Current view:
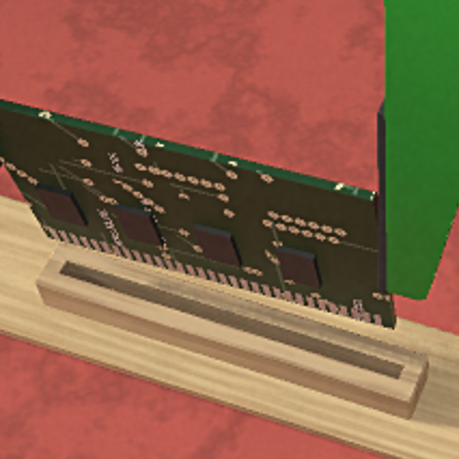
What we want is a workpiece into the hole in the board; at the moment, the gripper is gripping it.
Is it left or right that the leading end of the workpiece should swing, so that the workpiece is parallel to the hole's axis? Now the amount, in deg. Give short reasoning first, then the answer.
Leading end at (218, 279)
30 mm back along its center line: (178, 179)
If it were straight, that would be at (196, 164)
The difference has a component of 20.5 px left
At about 6.67 px/mm, that's 20.5 / 6.67 = 3.1 mm
Its back end leans asin(3.1 / 30) = 6° that way, so its leading end points right
Answer: Left, 6°
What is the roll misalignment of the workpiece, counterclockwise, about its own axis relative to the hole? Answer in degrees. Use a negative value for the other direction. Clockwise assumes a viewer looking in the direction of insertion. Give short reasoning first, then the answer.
Across its leading end, its midline runs from (56, 235) to (389, 324)
Matched to the hole, that would run from (57, 233) to (388, 326)
So it's rolled about 1° counterclockwise
Answer: 1
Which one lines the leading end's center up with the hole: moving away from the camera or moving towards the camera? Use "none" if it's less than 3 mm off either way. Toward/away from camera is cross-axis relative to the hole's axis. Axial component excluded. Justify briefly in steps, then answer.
Leading end at (218, 279), hole at (229, 318)
Gap along the axis ≈ 11.8 mm
Pushed straight in, it lands at (225, 317)
Its miss has a component of 1.8 px away from the camera
Scale that way ≈ 4.6 px/mm
Offset = 1.8 / 4.6 = 0.4 mm
Answer: none
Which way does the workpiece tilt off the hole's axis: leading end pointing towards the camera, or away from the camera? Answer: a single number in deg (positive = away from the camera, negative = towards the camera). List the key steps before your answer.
If it were straight, the workpiece would be seen about 36° from end-on
It's seen about 32° from end-on
Its back end leans 36 - 32 = 4° towards the camera, so its leading end points away from the camera
Answer: 4
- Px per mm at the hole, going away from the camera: 4.6
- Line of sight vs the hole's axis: 34°
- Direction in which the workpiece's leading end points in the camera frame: [0.05, 0.40, 0.92]
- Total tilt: 7°
